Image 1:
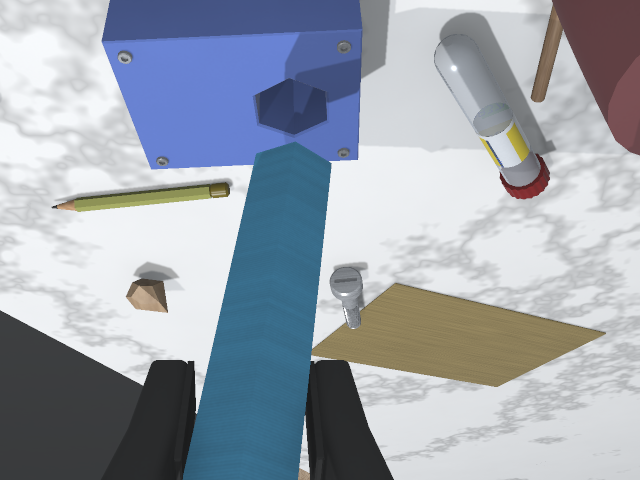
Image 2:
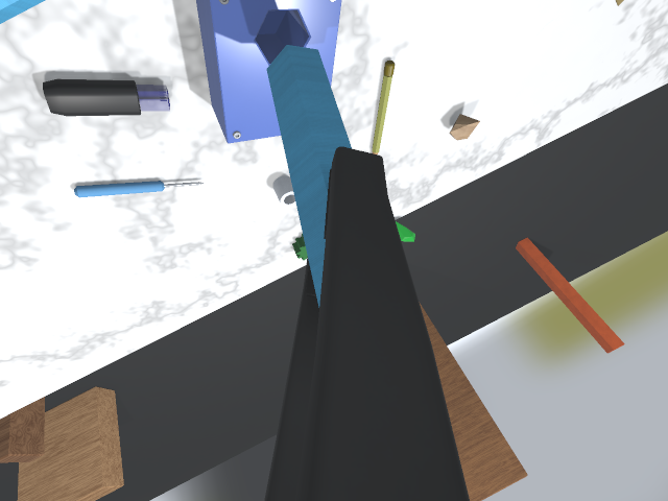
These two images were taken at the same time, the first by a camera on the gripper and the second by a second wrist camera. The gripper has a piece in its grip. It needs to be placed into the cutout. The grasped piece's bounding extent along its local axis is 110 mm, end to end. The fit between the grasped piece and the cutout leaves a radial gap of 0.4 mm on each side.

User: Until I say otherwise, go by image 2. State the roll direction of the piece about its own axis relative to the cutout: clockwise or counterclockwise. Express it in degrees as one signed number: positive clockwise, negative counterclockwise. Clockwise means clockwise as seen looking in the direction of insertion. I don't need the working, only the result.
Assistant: 7

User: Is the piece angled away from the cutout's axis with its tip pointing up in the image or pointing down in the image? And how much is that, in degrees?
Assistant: Up, 5°

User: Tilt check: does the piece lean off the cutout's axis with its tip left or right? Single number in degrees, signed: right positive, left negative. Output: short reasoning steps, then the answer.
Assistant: Tip at (297, 72)
50 mm back along its center line: (321, 159)
If it were straight, that would be at (346, 144)
The difference has a component of 24.9 px left
At about 2.68 px/mm, that's 24.9 / 2.68 = 9.3 mm
Its tail end leans asin(9.3 / 50) = 11° that way, so its tip points right
=> 11

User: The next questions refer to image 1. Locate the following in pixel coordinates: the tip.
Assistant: (292, 174)

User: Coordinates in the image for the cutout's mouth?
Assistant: (291, 109)

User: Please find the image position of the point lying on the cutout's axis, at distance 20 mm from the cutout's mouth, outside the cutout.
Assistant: (292, 156)

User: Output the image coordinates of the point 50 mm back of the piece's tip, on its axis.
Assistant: (270, 308)

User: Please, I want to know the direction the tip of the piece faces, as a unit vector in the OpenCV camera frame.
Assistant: [0.08, -0.74, 0.67]

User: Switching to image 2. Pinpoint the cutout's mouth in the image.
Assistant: (283, 38)

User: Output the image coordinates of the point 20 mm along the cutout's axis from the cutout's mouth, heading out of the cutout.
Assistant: (298, 59)

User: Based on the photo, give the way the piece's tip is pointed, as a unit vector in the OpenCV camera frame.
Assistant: [-0.22, -0.85, 0.47]

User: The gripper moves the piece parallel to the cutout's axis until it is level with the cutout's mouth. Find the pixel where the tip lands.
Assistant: (273, 39)

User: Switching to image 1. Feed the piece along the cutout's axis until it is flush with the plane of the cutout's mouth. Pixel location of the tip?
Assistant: (291, 99)

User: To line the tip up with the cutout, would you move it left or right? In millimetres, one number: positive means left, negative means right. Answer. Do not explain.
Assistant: -0.2

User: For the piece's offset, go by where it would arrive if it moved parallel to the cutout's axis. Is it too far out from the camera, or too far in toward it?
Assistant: Too far in toward the camera, 4.7 mm.
